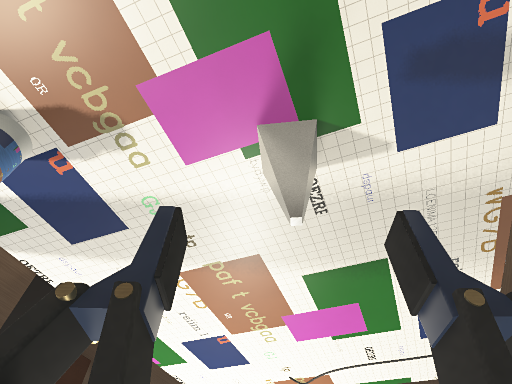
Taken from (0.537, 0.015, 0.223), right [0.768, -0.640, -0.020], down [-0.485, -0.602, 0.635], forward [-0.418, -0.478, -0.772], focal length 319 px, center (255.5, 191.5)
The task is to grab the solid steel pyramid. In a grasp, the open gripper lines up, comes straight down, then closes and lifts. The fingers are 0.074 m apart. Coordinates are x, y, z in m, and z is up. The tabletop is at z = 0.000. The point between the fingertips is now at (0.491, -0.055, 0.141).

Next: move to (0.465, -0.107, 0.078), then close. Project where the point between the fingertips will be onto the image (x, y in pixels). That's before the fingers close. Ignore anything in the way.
(297, 218)

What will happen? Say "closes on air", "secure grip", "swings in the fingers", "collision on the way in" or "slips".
secure grip

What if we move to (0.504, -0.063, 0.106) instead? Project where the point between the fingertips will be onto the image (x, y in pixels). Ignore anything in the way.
(318, 166)

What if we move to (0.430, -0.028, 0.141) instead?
(125, 256)
